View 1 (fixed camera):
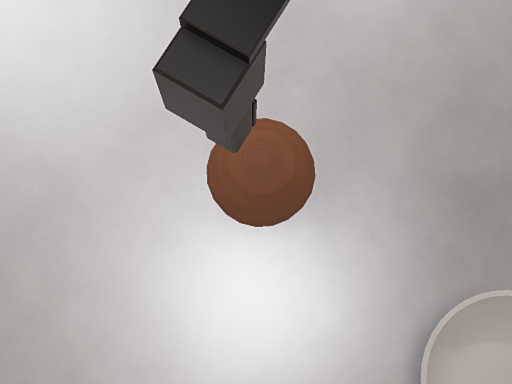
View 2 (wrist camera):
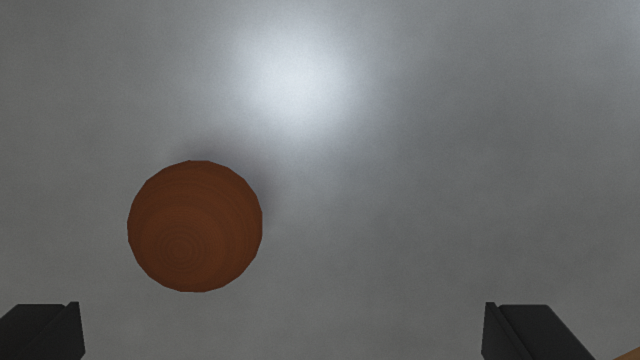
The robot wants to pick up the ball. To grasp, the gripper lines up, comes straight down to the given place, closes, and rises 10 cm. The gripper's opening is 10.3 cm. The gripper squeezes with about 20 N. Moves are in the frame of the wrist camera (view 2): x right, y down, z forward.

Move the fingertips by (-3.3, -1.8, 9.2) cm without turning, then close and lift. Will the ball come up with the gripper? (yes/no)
yes
